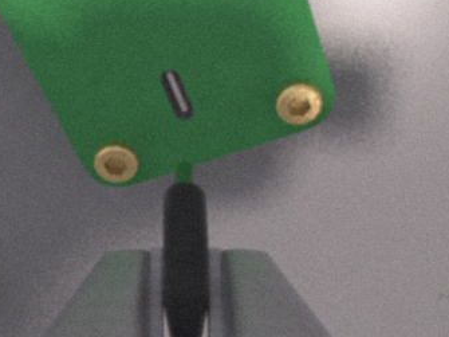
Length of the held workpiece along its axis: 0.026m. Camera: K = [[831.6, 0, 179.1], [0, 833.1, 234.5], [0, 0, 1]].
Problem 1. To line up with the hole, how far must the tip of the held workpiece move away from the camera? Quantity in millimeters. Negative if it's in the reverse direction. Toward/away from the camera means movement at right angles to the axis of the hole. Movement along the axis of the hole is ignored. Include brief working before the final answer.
Tip at (184, 185), hole at (177, 95)
Gap along the axis ≈ 15.4 mm
Pushed straight in, it lands at (184, 126)
Its miss has a component of 31.4 px further from the camera
Scale that way ≈ 5.83 px/mm
Offset = 31.4 / 5.83 = 5.4 mm
So: -5.4
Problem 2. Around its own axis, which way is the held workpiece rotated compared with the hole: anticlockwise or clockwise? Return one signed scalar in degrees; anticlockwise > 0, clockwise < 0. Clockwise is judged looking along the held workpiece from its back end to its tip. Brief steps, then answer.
Across its tip, its midline runs from (175, 185) to (193, 185)
Matched to the hole, that would run from (175, 187) to (192, 182)
So it's rolled about 21° clockwise
So: -21
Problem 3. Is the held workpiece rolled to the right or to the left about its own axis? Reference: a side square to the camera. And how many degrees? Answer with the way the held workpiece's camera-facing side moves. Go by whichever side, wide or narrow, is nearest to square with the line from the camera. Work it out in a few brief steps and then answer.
Across its tip, its midline runs from (175, 185) to (193, 185)
Square to the camera, that would run from (175, 185) to (193, 184)
So it's rolled about 1° to the right
So: 1° right
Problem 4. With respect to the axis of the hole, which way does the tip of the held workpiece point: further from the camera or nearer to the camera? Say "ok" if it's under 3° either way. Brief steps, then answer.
If it were straight, the held workpiece would be seen about 35° from end-on
It's seen about 37° from end-on
Its back end leans 37 - 35 = 2° further from the camera, so its tip points nearer to the camera
So: ok
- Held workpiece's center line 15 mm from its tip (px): (185, 257)
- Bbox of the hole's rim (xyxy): [160, 69, 193, 119]
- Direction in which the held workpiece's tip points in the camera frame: [-0.01, -0.64, 0.76]
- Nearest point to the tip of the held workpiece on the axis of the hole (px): (176, 151)
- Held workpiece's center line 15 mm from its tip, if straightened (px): (183, 254)
